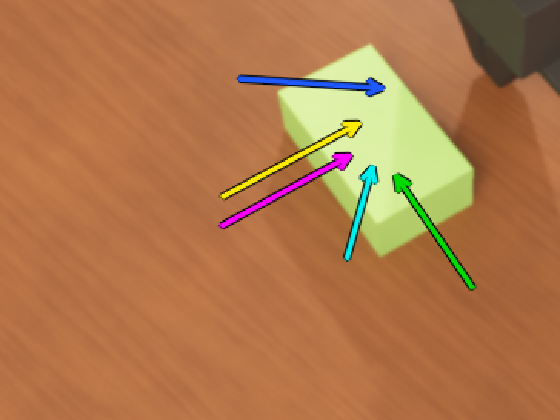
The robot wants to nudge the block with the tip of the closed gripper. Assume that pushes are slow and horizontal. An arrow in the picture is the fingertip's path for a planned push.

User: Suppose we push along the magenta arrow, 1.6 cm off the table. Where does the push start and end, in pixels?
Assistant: From (222, 225) to (349, 156)

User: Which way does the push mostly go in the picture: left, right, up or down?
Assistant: right

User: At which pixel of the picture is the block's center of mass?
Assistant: (375, 147)

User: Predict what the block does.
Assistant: It slides along with almost no turn.
